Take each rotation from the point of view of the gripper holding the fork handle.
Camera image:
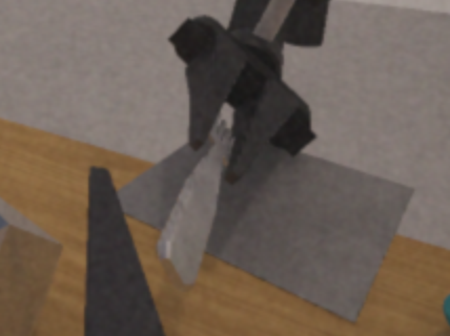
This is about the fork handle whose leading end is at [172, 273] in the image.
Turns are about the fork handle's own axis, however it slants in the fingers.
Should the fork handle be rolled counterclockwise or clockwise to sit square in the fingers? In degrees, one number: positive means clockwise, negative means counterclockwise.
16.8
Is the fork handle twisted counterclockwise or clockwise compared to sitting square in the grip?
counterclockwise
